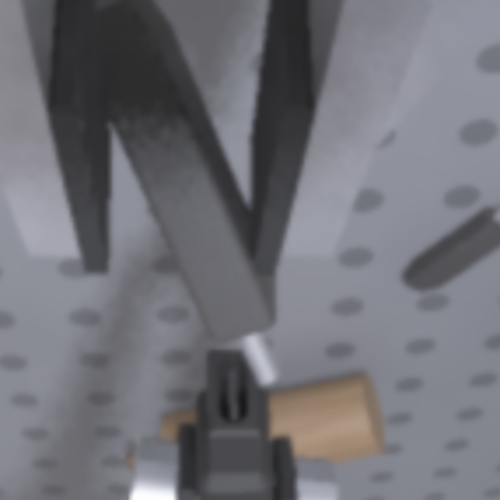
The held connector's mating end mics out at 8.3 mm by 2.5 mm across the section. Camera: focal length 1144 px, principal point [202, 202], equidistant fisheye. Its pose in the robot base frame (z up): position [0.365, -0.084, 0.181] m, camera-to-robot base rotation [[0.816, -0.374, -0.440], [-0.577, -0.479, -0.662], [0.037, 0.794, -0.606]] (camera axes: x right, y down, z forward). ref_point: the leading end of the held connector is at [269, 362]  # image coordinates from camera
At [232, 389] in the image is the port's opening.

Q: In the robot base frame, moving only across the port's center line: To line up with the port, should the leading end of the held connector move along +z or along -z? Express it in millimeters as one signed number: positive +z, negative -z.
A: 0.9

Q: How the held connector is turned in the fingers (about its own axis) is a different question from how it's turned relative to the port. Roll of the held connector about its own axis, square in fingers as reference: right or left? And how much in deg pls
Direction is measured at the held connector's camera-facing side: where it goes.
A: Left, 4°

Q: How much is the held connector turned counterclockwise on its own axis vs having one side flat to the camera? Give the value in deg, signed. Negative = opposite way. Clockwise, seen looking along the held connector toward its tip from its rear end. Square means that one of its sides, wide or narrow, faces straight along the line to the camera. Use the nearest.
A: -13

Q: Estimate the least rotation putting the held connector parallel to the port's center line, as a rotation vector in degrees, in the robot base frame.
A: [14, -13, -19]

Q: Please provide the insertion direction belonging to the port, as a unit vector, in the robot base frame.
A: [-0.55, -0.82, 0.14]

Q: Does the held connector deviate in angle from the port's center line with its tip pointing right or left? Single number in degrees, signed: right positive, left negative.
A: 20

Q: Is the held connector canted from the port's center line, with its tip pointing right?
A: Yes

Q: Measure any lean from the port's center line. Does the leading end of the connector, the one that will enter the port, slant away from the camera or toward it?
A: toward

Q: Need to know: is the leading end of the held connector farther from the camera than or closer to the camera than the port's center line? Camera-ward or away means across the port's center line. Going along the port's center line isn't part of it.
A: Farther

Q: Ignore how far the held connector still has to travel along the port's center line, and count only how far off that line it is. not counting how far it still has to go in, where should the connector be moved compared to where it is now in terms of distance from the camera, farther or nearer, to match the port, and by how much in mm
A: nearer, 1.1 mm
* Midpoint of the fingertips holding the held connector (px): [180, 208]
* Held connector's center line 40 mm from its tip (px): [119, 20]
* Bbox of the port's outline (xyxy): [218, 356, 248, 423]
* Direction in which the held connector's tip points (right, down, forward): [0.37, 0.84, 0.40]
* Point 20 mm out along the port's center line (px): [230, 264]
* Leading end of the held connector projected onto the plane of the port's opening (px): [268, 381]
